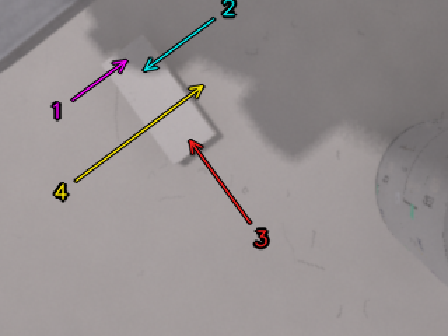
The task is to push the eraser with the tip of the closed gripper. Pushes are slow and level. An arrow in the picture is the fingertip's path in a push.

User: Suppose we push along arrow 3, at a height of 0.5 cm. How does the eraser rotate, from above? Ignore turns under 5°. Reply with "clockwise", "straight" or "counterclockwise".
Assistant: straight

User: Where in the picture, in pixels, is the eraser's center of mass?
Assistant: (160, 99)

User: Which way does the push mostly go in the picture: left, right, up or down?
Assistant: up

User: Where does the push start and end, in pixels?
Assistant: From (249, 222) to (190, 141)
